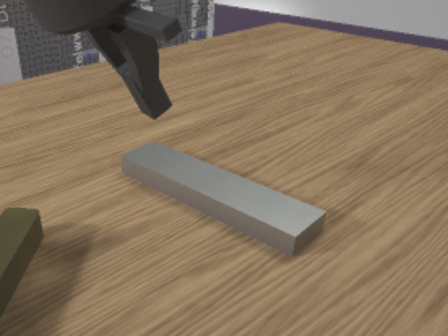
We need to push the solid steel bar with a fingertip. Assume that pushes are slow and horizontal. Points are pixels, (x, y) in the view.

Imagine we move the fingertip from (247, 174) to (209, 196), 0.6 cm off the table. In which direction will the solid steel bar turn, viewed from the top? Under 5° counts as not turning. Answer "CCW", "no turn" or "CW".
CW
